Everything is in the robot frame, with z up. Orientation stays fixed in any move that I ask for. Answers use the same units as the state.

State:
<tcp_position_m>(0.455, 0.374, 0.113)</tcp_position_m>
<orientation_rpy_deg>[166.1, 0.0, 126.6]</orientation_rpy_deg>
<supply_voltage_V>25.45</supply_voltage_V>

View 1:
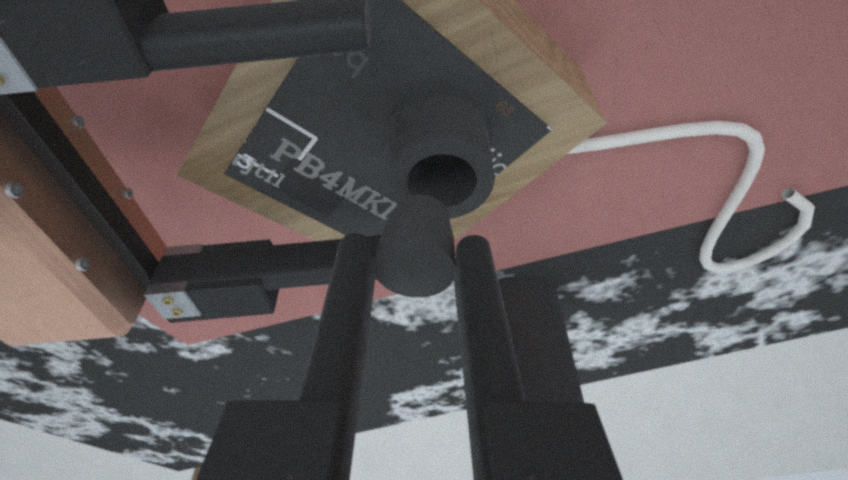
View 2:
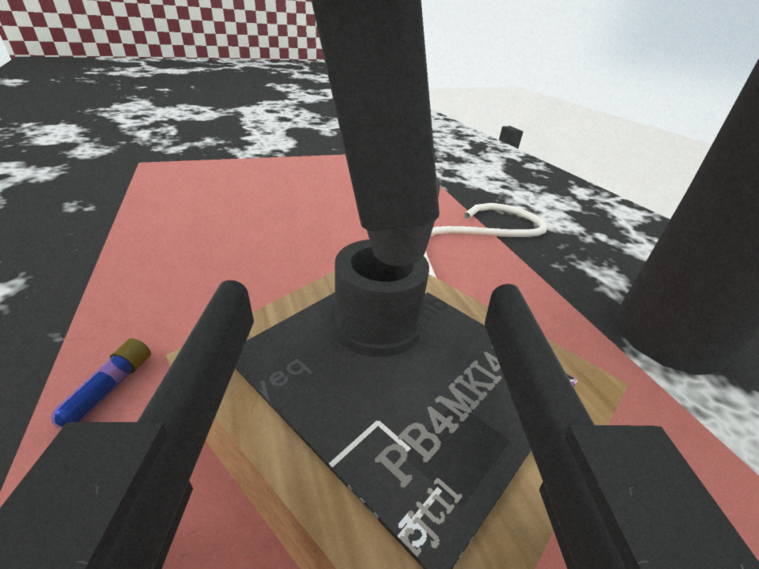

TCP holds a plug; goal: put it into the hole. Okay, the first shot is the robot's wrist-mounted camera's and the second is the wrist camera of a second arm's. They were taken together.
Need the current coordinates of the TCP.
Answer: (0.455, 0.374, 0.113)
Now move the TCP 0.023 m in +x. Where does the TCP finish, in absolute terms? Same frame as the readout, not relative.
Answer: (0.478, 0.374, 0.113)
